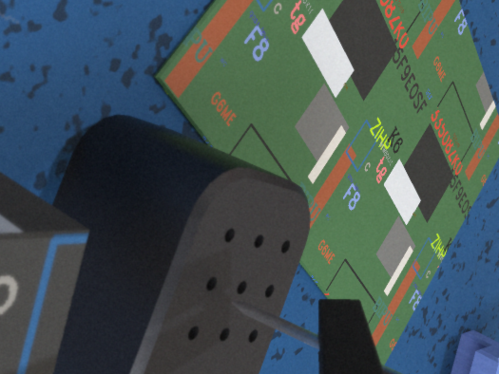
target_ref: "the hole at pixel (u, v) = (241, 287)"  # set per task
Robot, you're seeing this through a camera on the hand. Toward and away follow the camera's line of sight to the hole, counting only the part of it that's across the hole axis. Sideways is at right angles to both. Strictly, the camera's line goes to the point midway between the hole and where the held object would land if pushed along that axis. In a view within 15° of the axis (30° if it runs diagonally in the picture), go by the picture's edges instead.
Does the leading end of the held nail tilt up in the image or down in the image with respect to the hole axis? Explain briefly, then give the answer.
Leading end at [231, 301]
10 mm back along its center line: [278, 323]
If it were straight, that would be at [275, 328]
The difference has a component of 6.0 px up in the image
At about 6.29 px/mm, that's 6.0 / 6.29 = 1.0 mm
Its back end leans asin(1.0 / 10) = 6° that way, so its leading end points down in the image
So: Down
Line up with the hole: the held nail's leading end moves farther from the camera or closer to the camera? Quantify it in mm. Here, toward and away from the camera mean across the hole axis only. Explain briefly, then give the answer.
Leading end at [231, 301], hole at [241, 287]
Gap along the axis ≈ 1.5 mm
Pushed straight in, it lands at [225, 297]
Its miss has a component of 9.6 px closer to the camera
Scale that way ≈ 3.27 px/mm
Offset = 9.6 / 3.27 = 2.9 mm
So: Farther, 2.9 mm
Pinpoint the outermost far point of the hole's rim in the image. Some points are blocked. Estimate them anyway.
[245, 289]
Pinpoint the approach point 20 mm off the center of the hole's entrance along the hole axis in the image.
[333, 342]
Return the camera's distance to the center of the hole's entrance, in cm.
14.3 cm
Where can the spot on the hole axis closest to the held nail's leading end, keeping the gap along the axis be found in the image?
[248, 291]
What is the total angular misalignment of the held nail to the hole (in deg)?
6°
